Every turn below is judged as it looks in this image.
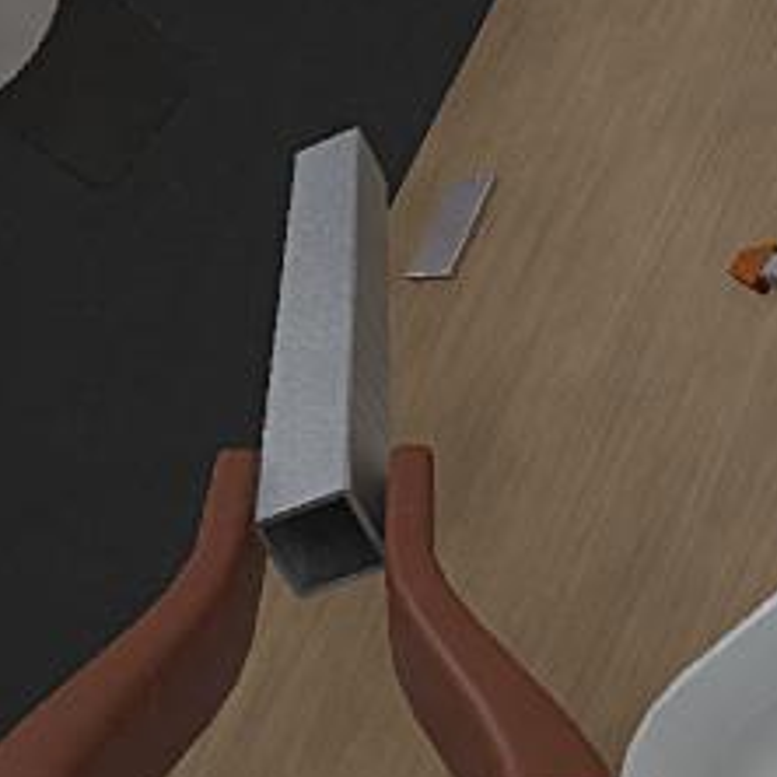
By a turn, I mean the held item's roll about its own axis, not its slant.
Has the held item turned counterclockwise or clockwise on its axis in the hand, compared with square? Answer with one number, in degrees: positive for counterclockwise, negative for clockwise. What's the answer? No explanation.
21

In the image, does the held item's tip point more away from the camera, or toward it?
Away

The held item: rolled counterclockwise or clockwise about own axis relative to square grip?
Counterclockwise
